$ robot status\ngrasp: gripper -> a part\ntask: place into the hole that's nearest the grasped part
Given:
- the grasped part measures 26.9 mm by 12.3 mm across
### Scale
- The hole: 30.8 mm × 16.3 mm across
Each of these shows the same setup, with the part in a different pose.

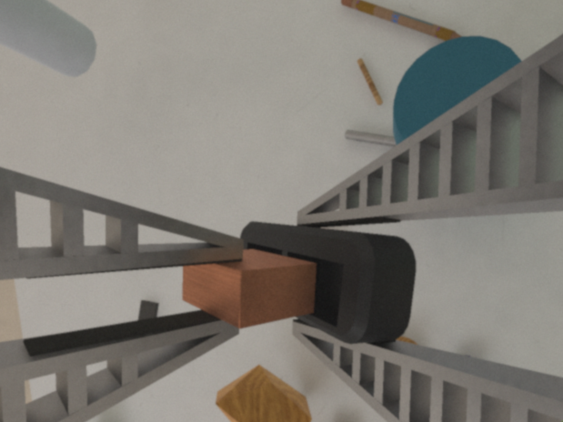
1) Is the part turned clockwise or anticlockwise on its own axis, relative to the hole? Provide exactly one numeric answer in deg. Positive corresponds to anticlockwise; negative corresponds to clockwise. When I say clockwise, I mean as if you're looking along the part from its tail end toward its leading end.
-1
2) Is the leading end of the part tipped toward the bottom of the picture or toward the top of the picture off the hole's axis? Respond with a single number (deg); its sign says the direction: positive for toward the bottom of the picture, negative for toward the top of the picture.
-7
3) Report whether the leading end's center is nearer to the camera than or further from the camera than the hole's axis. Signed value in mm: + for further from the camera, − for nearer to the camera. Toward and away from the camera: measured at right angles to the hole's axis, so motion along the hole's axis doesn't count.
-2.1
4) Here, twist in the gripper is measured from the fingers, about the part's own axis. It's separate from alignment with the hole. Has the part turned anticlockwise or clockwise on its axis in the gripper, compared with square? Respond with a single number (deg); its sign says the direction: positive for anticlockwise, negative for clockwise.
2
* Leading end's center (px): (281, 278)
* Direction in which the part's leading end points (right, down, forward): [0.72, -0.06, 0.69]

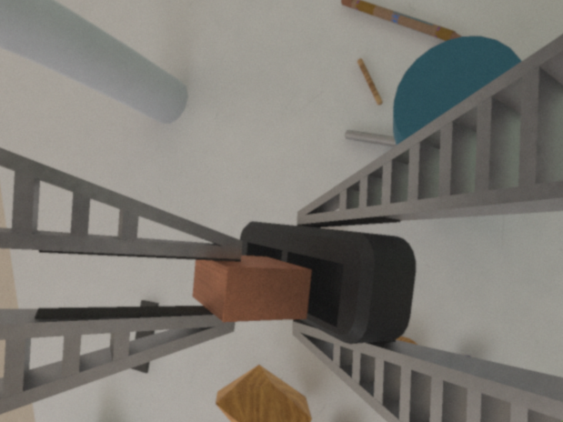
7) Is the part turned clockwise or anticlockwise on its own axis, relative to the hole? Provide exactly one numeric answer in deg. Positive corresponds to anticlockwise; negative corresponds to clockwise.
0
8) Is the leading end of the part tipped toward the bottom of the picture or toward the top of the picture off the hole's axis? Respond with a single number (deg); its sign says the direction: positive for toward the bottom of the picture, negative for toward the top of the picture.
0
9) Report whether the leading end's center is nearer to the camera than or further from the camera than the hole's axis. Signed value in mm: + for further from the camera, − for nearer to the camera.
0.0
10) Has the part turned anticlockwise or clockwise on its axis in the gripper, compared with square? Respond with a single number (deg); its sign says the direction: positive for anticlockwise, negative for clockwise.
0
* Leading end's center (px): (285, 284)
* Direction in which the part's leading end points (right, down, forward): [0.85, 0.05, 0.53]

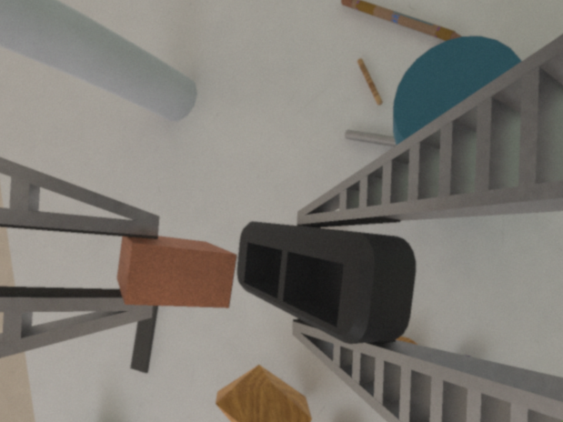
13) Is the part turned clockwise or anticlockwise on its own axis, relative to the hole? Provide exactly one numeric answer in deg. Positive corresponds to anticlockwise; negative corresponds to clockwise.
-1
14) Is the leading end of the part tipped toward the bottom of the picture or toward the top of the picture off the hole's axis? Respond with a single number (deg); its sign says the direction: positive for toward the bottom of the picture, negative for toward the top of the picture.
3
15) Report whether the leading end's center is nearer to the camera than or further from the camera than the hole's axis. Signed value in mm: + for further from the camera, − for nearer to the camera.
1.7
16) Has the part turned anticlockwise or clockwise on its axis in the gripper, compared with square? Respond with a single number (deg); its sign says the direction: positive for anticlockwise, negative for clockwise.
-2
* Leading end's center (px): (216, 271)
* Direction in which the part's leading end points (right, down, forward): [0.85, 0.11, 0.52]

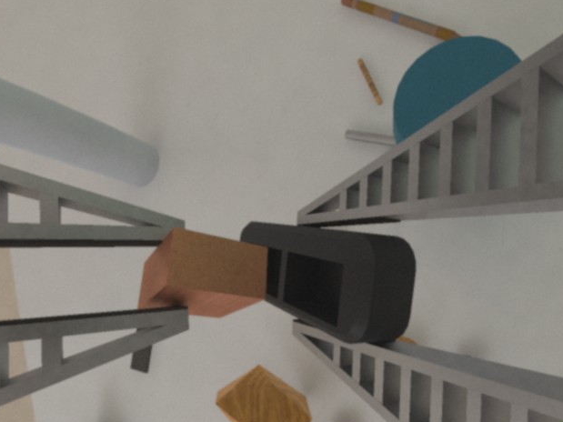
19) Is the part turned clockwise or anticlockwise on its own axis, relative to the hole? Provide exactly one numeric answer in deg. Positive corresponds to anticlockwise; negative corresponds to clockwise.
23
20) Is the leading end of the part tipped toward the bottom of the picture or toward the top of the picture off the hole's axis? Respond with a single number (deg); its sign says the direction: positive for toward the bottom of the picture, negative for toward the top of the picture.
8
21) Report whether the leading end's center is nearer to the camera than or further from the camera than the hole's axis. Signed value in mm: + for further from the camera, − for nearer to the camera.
-2.0
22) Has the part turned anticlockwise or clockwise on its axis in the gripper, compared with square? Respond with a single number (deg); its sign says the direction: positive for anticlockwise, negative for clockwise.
11
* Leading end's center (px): (242, 285)
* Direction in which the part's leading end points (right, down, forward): [0.82, 0.19, 0.54]
